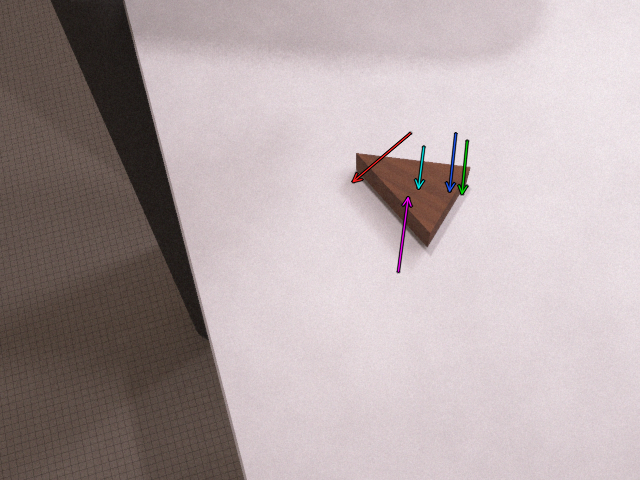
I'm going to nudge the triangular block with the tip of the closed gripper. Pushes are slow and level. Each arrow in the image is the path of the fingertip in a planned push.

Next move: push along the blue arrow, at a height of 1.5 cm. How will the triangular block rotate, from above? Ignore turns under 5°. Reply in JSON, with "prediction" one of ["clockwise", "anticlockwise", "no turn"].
{"prediction": "clockwise"}
